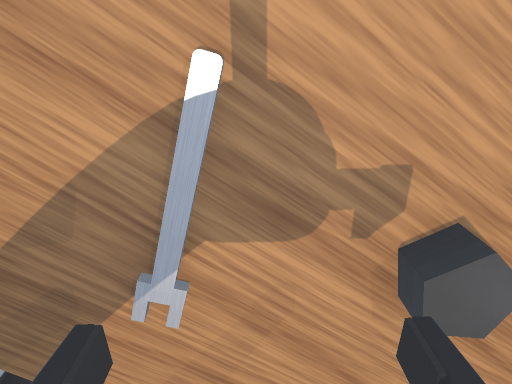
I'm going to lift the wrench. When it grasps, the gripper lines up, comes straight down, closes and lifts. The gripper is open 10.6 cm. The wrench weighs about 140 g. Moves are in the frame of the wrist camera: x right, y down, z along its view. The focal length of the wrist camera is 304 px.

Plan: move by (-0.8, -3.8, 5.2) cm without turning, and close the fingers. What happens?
It's held firmly, and lifts cleanly.

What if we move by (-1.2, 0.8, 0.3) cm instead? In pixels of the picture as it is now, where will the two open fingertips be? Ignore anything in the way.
(78, 361) and (363, 354)
